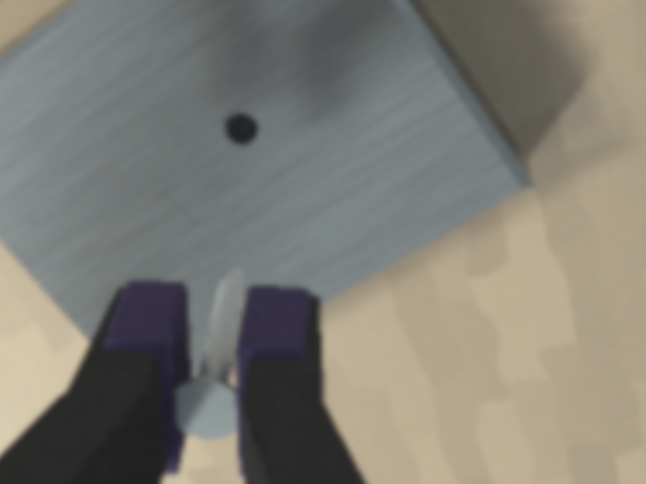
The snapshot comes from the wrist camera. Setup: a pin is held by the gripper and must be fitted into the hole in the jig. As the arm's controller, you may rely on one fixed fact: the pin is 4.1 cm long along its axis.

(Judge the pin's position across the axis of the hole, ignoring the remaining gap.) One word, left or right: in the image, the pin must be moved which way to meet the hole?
left

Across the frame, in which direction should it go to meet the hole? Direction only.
left

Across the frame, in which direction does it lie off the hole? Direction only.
right

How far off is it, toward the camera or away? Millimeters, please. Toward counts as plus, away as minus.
-9.6 mm

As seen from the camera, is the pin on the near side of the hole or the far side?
far
